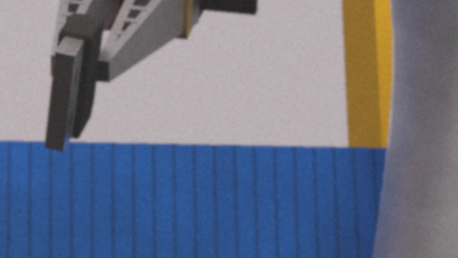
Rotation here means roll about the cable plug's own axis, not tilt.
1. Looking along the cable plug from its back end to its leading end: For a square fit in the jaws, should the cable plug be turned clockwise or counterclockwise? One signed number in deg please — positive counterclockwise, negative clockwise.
-6
